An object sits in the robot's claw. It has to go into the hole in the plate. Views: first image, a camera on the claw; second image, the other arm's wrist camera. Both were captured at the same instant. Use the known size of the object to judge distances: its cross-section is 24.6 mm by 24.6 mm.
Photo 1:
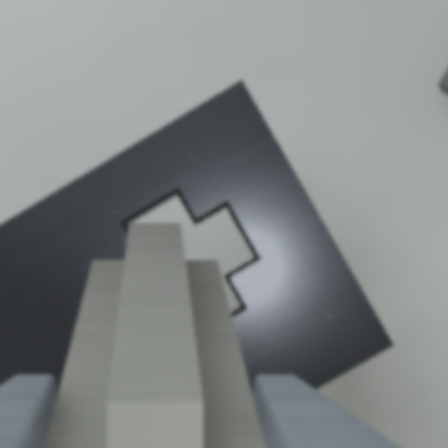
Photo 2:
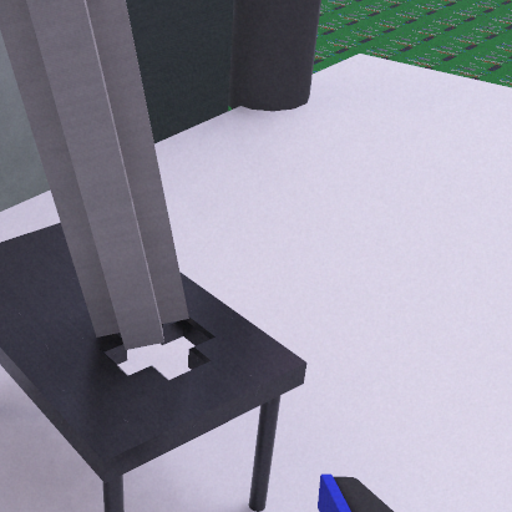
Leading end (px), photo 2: [141, 315]

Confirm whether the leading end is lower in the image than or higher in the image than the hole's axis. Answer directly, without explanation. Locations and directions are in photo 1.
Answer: Lower
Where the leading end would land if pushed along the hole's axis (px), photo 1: [156, 284]

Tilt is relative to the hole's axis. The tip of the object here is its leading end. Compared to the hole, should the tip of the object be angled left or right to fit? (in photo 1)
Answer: Right.

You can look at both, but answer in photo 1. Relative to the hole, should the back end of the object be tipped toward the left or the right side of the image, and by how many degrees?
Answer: Toward the left side, 4 degrees
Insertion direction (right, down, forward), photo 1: [0.07, -0.07, 1.00]

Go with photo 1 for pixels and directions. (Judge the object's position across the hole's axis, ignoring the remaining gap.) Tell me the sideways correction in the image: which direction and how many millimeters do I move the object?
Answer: Right, 5.5 mm

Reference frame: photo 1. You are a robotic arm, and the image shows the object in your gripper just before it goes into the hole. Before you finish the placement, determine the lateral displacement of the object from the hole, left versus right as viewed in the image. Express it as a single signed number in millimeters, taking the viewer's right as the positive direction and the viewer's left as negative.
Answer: -5.5 mm
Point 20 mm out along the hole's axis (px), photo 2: [158, 278]
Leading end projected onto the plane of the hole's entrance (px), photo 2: [141, 331]
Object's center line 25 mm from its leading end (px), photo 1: [155, 313]

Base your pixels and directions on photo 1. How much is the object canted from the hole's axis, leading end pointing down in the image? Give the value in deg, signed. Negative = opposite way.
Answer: -11

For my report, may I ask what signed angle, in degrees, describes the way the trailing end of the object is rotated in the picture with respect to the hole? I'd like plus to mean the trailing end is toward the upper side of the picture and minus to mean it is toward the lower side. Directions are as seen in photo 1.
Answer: -11°
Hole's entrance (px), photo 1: [183, 265]
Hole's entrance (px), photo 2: [157, 342]
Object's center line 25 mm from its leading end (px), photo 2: [121, 238]

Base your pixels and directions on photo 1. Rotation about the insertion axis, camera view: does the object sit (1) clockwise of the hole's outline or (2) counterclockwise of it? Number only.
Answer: 1

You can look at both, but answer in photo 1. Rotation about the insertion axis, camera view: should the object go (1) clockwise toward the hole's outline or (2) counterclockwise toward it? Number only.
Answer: 2
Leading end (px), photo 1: [155, 284]
